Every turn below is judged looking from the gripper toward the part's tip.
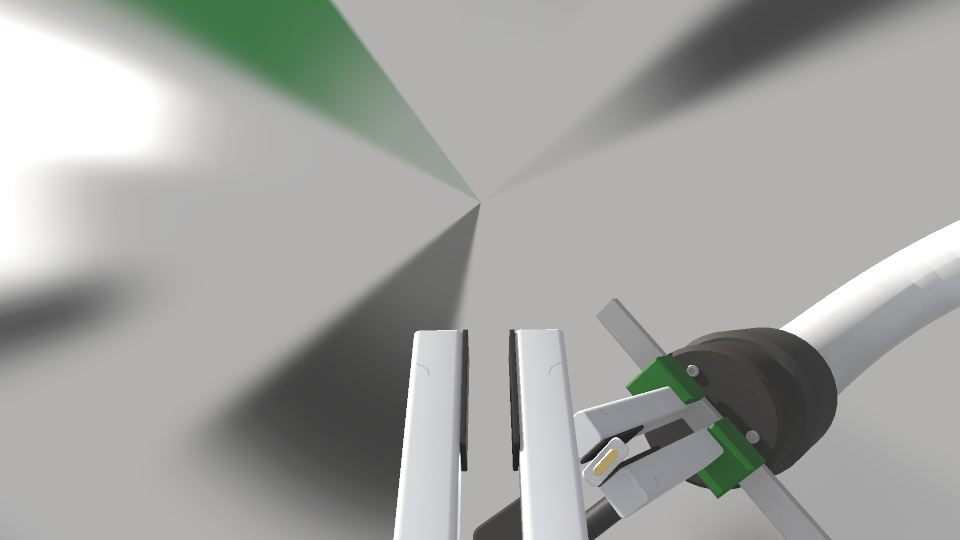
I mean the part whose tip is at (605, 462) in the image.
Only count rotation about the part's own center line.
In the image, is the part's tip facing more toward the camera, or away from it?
toward
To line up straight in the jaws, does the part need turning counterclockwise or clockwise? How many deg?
counterclockwise, 9°
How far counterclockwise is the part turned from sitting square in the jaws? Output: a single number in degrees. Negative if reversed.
-9
